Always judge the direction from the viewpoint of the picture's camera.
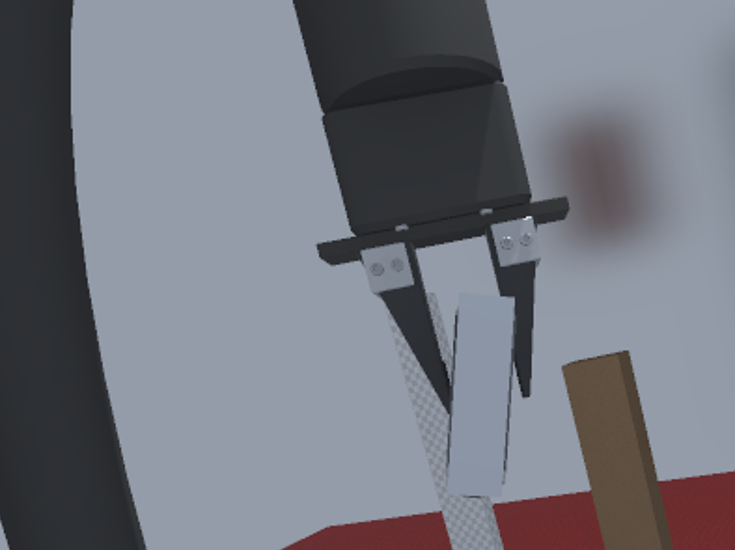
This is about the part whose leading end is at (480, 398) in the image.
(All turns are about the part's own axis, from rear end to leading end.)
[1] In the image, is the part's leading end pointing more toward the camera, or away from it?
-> Toward

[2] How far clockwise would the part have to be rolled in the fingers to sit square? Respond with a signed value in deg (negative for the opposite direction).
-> -17

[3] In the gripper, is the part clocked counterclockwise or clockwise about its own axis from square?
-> Clockwise
